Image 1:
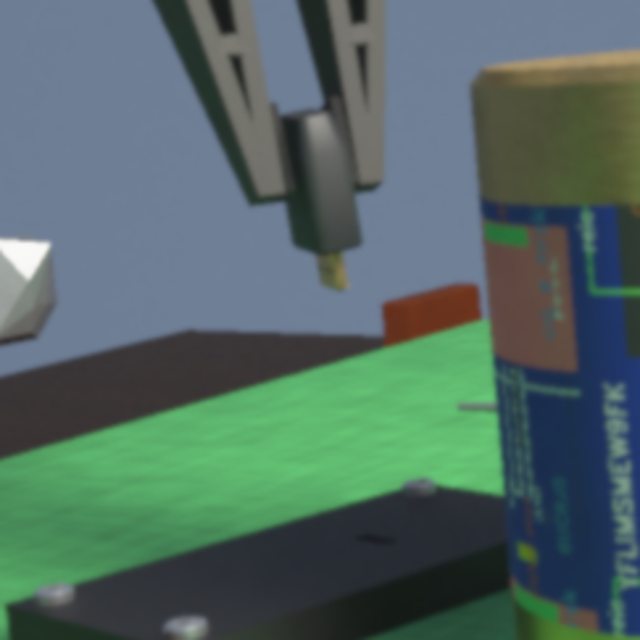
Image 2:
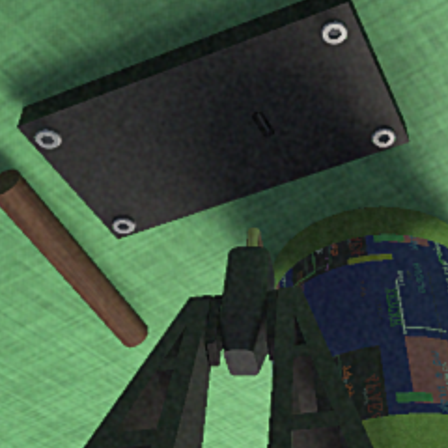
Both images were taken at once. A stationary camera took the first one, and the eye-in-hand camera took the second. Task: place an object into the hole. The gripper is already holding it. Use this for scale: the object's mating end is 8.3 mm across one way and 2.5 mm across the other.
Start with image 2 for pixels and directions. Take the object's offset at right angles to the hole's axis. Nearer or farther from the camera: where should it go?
farther

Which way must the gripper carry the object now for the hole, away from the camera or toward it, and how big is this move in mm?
Away from the camera, 4 mm.

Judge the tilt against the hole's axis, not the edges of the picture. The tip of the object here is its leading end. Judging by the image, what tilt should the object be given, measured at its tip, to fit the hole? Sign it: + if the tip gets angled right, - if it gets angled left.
-5°

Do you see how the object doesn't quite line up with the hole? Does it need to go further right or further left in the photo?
It needs to go further right.

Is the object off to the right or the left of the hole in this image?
The left

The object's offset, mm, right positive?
-2 mm

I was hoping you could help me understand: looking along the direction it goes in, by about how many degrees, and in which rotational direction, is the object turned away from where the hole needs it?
18° clockwise

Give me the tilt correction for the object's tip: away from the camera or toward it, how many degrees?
Away from the camera, 4°

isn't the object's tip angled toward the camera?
yes

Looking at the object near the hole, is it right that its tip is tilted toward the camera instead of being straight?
Yes
